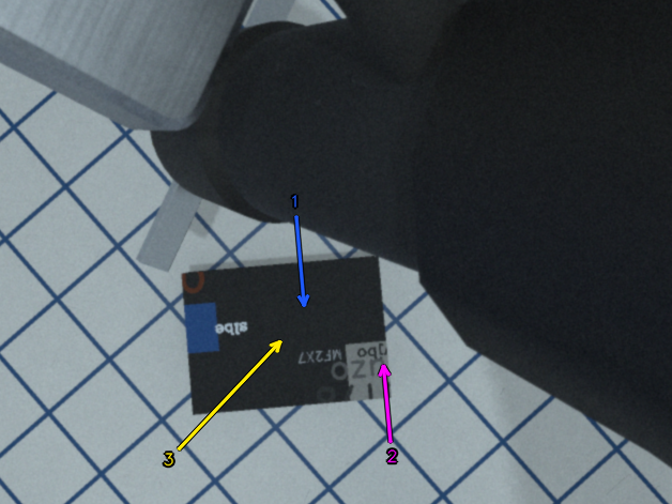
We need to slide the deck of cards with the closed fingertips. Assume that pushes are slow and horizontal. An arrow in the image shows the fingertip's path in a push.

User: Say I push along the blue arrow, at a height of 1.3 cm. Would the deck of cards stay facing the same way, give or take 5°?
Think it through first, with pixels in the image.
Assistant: The push goes from (296, 216) to (304, 305).
In the image, it goes mostly down.
The center of mass is at (286, 332).
The push's line passes right of the center of mass.
Pushing down, right of the center of mass, turns it clockwise.
Answer: No.
